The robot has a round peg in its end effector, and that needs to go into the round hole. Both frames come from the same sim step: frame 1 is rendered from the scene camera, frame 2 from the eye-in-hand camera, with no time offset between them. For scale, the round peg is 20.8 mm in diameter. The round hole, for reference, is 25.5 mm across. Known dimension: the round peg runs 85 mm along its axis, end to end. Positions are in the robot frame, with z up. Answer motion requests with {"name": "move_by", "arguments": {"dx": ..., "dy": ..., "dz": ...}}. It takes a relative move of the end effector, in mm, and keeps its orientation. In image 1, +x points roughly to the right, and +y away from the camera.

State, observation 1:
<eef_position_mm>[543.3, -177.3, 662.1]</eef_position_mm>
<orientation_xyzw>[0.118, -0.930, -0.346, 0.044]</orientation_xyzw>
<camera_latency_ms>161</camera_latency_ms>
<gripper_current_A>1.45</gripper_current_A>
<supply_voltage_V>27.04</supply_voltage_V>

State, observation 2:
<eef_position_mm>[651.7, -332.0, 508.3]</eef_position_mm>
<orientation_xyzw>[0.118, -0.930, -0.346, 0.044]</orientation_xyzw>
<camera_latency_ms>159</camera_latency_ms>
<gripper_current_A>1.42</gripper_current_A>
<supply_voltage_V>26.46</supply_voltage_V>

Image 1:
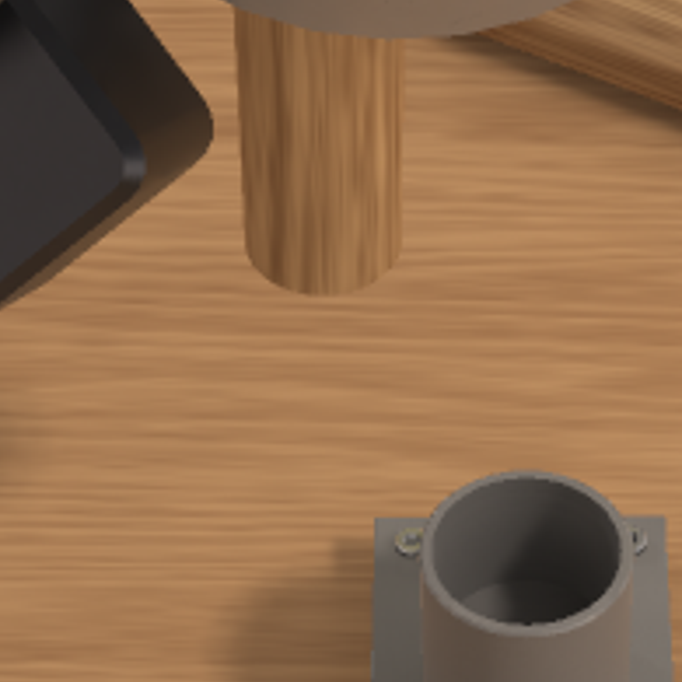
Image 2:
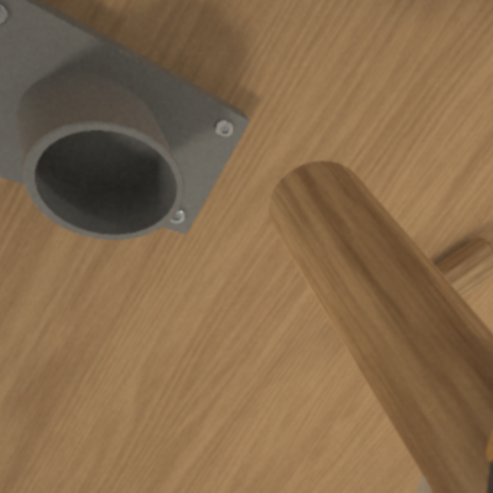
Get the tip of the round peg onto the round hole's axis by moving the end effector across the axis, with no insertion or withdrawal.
{"name": "move_by", "arguments": {"dx": 27.6, "dy": -22.3, "dz": 0.0}}
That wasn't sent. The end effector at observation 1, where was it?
[543.3, -177.3, 662.1]
